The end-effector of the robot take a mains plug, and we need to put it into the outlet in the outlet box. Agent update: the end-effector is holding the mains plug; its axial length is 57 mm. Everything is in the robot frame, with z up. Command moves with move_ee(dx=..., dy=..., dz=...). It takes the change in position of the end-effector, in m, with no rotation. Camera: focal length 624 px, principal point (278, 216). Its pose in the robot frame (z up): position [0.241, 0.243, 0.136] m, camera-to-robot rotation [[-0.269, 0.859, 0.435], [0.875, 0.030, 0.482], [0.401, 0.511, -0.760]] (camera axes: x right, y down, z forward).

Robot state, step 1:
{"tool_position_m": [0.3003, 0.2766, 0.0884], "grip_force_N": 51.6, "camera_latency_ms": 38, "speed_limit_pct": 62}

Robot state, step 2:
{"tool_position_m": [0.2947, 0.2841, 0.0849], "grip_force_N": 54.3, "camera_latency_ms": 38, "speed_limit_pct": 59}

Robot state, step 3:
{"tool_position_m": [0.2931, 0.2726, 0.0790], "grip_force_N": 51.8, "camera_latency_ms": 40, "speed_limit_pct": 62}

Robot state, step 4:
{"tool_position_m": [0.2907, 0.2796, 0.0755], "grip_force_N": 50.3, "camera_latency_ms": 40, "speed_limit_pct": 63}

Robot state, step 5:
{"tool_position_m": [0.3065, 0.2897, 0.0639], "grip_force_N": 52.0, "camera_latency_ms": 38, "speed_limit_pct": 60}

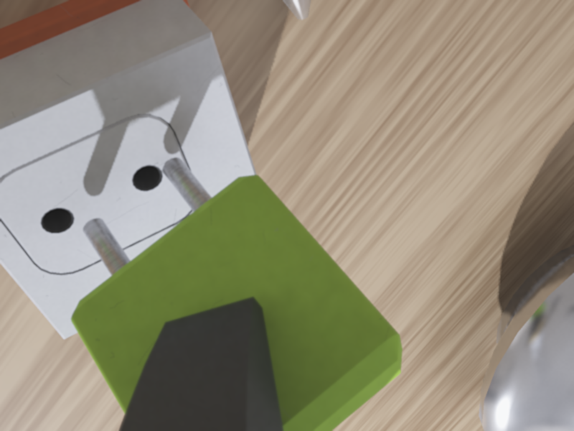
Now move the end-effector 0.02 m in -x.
move_ee(dx=-0.0200, dy=0.0000, dz=0.0000)
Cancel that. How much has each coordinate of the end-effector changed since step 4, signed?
[0.0158, 0.0101, -0.0116]
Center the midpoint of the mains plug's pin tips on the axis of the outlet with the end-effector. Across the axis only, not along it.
move_ee(dx=0.0032, dy=-0.0044, dz=0.0000)
